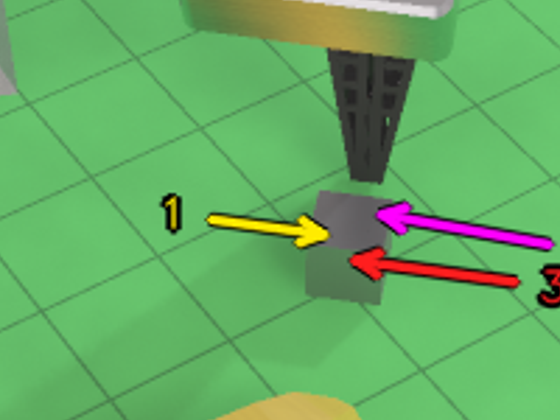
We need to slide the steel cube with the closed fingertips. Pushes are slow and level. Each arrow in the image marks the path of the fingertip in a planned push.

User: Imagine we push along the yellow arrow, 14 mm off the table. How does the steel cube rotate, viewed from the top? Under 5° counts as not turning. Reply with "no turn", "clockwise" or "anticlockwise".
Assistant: no turn
